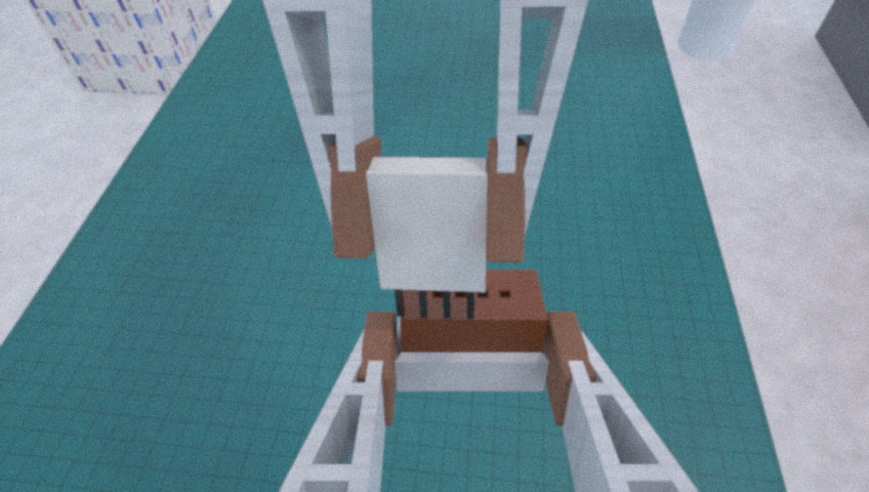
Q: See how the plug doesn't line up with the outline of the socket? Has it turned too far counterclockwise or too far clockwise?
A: clockwise
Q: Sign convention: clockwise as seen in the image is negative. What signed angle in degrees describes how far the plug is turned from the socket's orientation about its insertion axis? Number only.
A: -5.4
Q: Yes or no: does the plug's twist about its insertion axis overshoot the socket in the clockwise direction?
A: Yes
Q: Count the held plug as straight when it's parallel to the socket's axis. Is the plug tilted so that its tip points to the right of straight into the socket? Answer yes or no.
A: yes
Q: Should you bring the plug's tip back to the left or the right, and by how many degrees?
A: The left, 2.3°
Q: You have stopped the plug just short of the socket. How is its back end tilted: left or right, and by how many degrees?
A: Left, 2.3°
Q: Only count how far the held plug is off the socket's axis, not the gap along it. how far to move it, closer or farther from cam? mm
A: farther, 8.0 mm
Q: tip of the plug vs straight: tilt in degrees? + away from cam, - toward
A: -1.5°
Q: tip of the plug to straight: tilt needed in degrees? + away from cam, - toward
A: +1.5°
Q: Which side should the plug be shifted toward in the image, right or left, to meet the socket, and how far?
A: Right, 8.0 mm
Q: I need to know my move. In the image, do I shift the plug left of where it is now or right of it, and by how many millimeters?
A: Right of it, 8.0 mm
